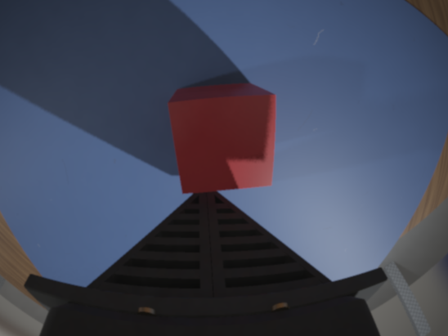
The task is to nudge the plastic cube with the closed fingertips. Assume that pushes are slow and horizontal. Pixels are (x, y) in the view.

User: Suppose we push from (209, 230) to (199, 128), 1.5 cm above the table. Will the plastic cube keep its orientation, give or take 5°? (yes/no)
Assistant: no
